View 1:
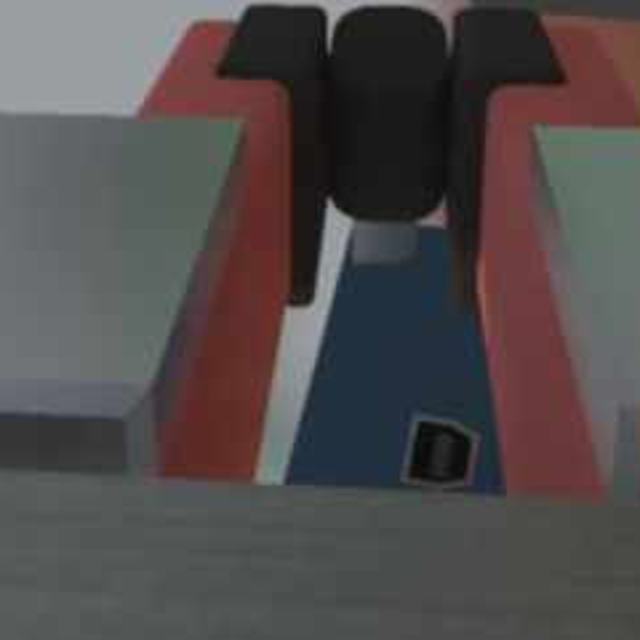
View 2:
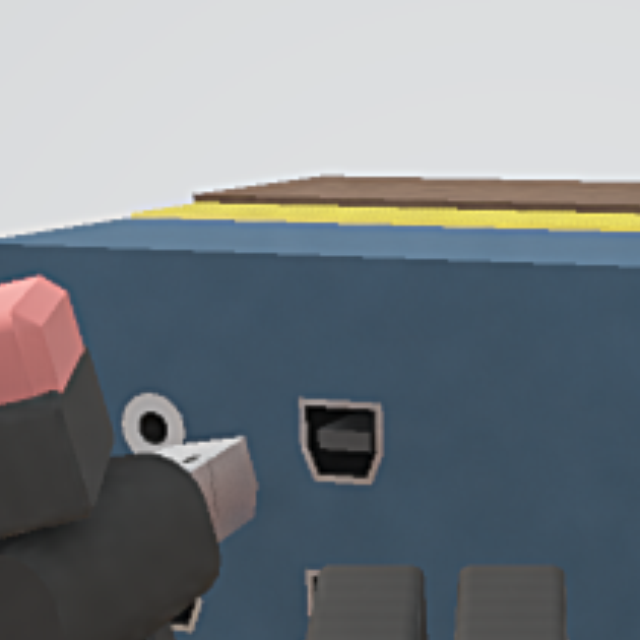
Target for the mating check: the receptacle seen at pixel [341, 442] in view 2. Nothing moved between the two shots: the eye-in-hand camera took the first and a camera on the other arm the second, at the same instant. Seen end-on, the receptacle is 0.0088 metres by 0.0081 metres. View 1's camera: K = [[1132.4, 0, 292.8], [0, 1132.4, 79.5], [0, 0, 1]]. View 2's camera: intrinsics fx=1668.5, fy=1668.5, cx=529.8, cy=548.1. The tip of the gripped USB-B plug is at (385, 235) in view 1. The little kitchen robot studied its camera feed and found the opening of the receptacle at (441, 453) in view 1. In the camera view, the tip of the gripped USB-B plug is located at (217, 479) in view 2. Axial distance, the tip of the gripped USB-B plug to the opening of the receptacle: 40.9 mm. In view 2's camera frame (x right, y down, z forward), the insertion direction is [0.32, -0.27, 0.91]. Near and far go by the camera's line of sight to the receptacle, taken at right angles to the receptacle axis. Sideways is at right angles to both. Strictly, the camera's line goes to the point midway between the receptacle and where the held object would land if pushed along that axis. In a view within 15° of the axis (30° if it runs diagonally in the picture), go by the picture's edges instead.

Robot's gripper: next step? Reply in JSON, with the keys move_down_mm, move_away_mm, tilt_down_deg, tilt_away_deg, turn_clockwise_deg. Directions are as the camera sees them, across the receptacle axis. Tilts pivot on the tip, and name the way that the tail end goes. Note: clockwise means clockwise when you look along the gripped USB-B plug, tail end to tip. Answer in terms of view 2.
{"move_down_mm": 1.9, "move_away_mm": 9.1, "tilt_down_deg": -5, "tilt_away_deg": -3, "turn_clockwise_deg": 10}
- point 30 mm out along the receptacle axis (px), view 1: (427, 343)
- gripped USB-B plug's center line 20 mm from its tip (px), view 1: (387, 130)
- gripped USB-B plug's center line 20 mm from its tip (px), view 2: (92, 563)
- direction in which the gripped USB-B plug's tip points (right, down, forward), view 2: [0.33, -0.36, 0.87]
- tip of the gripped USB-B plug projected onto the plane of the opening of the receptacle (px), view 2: (399, 395)
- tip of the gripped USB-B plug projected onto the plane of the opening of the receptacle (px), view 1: (410, 398)
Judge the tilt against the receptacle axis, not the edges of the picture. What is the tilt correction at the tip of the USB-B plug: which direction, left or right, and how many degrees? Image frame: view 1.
Right, 6°
